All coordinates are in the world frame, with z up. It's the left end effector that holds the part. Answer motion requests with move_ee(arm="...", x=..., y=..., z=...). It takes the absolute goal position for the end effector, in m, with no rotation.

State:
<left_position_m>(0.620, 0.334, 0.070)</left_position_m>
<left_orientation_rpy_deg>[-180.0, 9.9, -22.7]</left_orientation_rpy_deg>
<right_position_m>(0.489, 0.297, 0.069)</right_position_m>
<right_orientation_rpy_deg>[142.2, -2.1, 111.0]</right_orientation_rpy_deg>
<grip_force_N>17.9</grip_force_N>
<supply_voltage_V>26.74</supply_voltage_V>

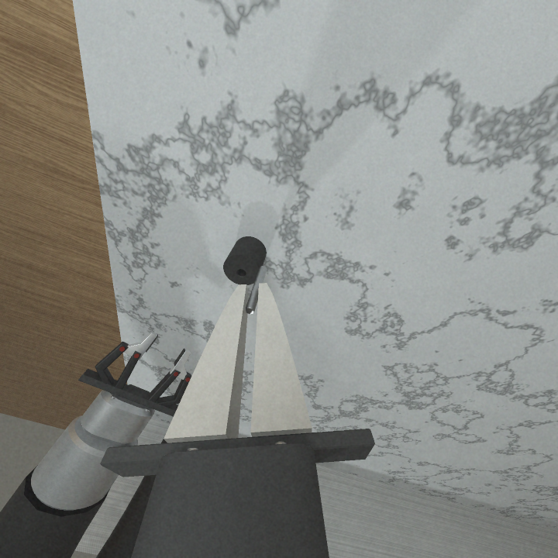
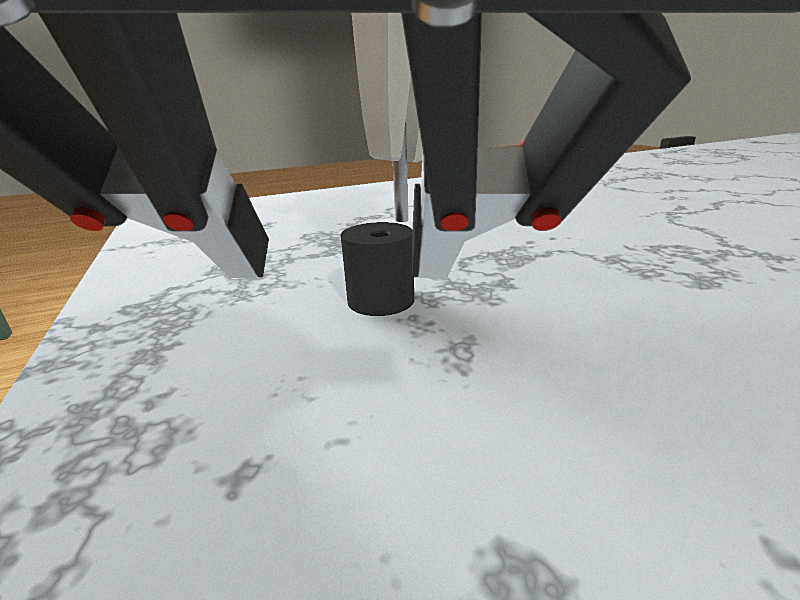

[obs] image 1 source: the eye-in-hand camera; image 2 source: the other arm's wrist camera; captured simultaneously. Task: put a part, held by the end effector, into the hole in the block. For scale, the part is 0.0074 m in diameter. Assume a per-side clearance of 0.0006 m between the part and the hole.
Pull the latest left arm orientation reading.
[-180.0, 9.9, -22.7]
